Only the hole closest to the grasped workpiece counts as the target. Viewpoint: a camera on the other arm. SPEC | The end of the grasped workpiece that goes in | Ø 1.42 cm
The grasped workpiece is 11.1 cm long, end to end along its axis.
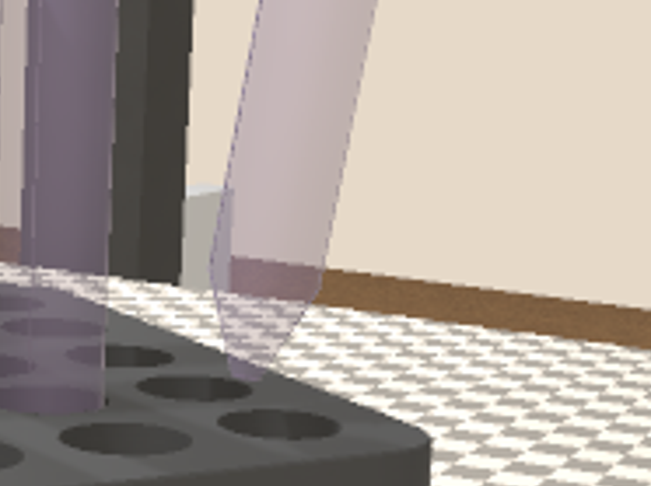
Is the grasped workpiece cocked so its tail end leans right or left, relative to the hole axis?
Right
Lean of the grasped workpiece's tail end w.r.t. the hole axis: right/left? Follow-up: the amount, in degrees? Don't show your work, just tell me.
8° right
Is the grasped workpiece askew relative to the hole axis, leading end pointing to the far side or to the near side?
Near side
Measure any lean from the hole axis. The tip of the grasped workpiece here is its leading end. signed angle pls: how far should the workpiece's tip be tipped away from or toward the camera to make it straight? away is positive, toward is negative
+3°
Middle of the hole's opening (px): (280, 424)
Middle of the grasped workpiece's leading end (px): (245, 377)
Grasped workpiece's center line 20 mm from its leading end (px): (275, 222)
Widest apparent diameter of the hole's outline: 126 px
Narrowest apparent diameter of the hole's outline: 29 px
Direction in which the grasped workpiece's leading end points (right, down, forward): [-0.21, 0.97, 0.14]
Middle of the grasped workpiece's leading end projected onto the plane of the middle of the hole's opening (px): (242, 418)
